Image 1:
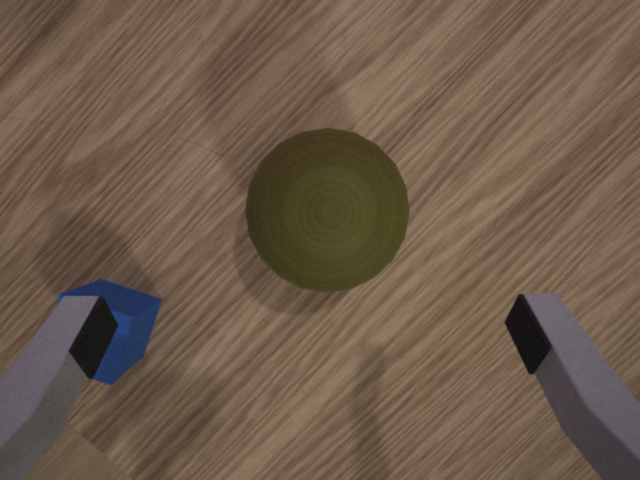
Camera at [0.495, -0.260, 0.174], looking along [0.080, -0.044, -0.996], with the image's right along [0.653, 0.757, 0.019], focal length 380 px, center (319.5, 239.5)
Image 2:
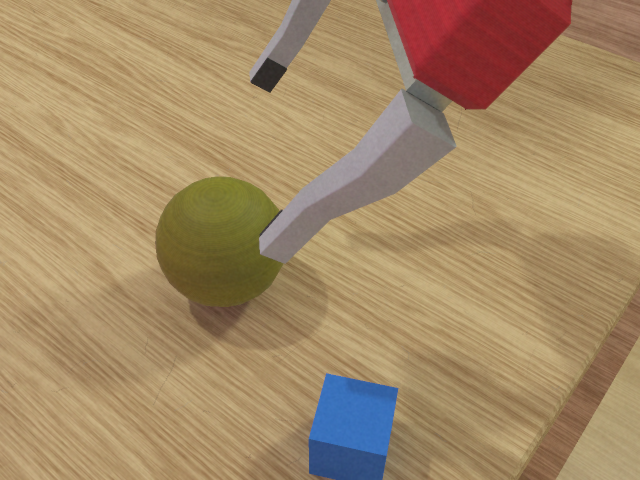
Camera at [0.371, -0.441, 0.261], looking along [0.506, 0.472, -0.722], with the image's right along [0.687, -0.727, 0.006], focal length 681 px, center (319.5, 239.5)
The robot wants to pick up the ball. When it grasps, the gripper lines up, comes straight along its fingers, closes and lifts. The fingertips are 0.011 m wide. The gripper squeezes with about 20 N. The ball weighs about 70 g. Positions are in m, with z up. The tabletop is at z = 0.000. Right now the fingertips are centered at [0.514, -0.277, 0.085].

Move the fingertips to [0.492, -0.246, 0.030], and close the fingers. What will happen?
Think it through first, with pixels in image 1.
Open fingertips: [207, 172] and [463, 172]
Their height above the table: 0.030 m
Way in: clear.
The fingers overlap it by 0.038 m from their tips.
Width at the pads: 0.058 m
Once gripped, the pads press on it about 10° from head-on.
Weight: about 70 g
Center of mass: [326, 211]
The pads can hold that.
Answer: It's held firmly, and lifts cleanly.
